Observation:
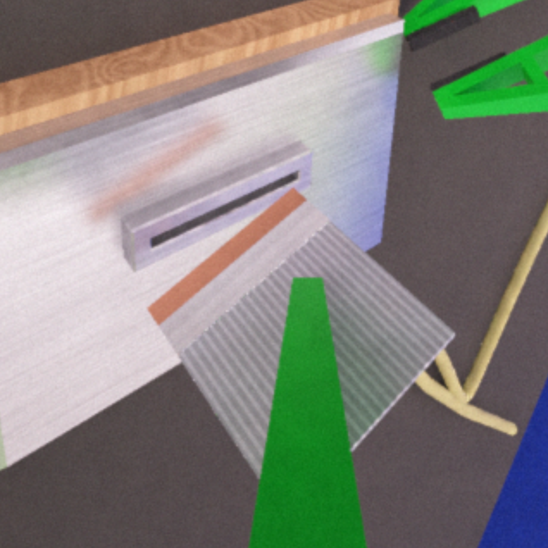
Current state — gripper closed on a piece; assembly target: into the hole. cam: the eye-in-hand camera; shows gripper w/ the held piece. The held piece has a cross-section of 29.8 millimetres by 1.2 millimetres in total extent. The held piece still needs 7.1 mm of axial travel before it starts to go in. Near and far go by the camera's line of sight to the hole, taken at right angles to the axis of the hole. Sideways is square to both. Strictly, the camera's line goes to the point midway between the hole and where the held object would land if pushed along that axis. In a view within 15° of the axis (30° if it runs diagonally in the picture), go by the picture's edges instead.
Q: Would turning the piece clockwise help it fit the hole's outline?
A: Yes.

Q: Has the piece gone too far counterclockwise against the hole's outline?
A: Yes

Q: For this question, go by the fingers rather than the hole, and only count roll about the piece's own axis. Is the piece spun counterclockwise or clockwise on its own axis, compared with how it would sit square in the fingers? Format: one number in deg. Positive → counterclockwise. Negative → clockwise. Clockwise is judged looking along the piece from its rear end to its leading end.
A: 15.7

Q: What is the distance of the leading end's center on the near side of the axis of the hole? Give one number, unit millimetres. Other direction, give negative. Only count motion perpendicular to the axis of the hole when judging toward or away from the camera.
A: 3
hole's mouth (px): (231, 207)
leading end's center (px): (225, 246)
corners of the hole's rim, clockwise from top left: (151, 239), (299, 170), (299, 180), (152, 249)
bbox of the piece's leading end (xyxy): [147, 187, 294, 311]
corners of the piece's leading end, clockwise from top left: (147, 307), (292, 187), (294, 191), (149, 311)
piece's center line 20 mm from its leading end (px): (299, 330)
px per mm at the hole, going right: 5.9
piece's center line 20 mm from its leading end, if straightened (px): (299, 330)
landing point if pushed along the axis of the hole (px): (203, 221)
